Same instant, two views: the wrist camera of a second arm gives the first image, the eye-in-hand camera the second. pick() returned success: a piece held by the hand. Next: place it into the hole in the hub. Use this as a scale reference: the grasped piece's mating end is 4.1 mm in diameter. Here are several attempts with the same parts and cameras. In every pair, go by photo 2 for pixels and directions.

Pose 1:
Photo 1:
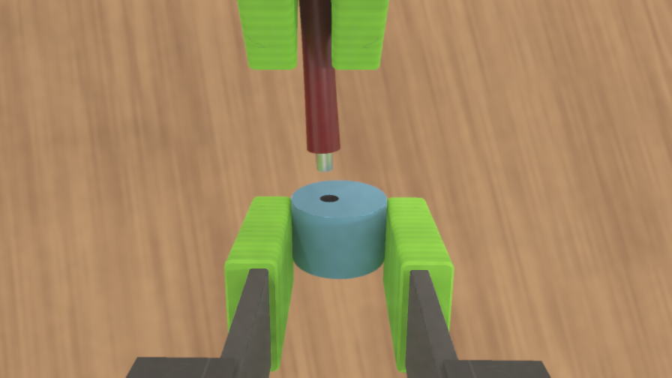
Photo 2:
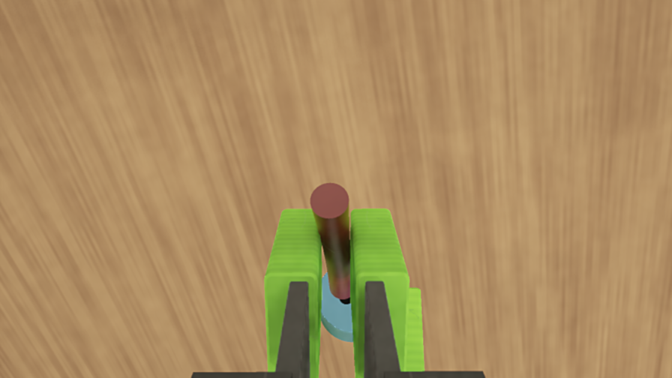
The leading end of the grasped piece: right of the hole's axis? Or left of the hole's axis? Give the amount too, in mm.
left, 1.1 mm
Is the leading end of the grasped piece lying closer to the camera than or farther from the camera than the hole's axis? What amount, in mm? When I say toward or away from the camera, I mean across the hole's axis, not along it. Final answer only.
closer, 0.1 mm
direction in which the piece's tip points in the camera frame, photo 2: [0.05, 0.43, 0.90]

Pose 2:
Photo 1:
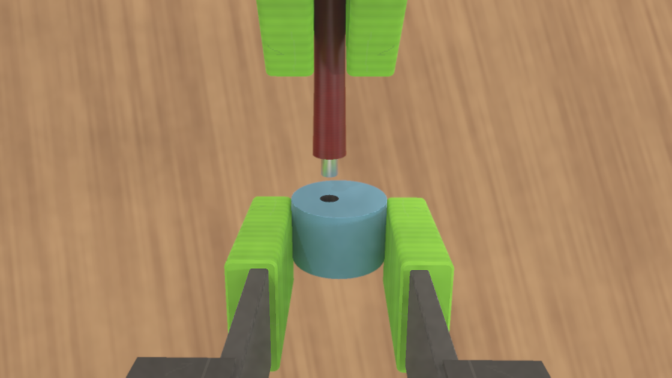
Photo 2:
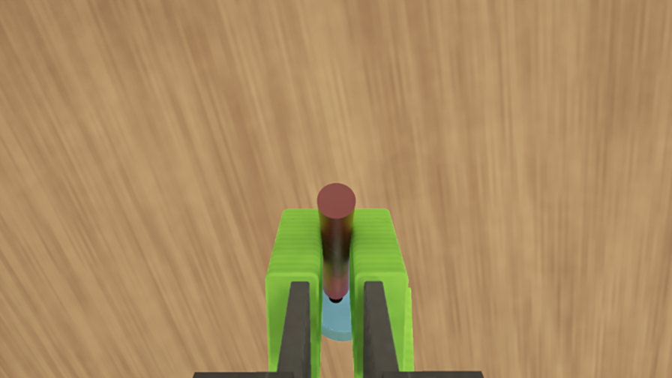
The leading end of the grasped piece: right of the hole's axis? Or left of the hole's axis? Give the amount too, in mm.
0.0 mm
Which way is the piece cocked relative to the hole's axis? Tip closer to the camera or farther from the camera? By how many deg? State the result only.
0°
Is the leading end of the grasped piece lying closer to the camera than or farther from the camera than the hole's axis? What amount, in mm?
0.0 mm
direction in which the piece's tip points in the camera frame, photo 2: [0.00, 0.43, 0.90]
